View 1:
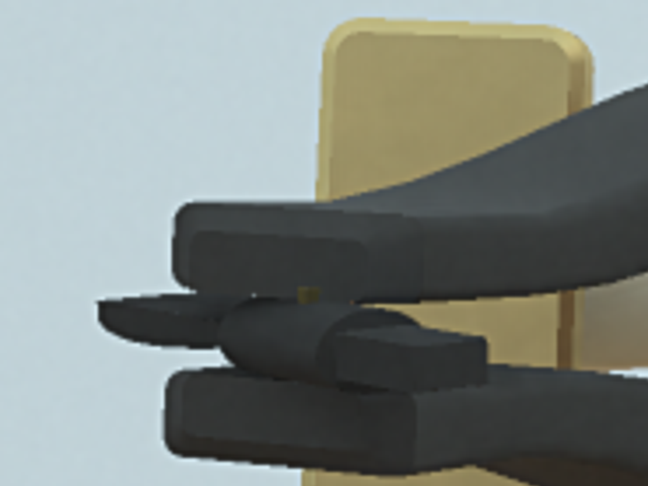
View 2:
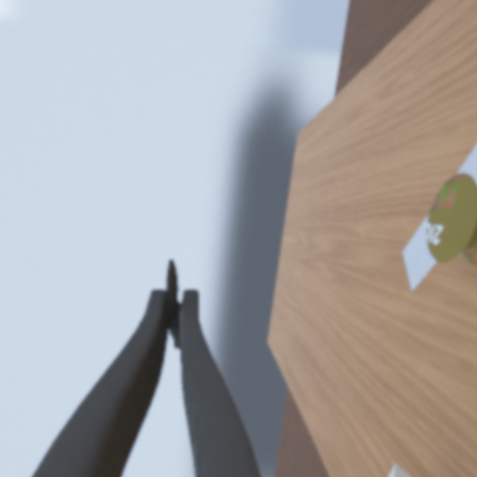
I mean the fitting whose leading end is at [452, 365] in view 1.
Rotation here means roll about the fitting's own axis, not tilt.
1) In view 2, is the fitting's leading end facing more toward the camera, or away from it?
away
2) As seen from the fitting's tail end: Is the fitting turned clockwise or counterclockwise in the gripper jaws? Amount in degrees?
clockwise, 5°
